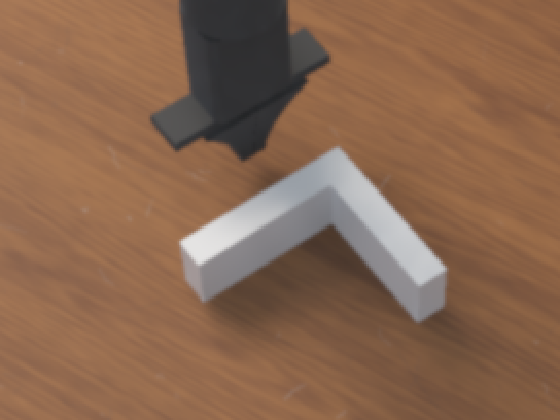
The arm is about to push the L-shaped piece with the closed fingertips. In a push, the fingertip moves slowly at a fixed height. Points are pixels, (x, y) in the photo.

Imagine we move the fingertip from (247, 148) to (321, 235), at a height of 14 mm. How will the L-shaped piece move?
It slides along with almost no turn.
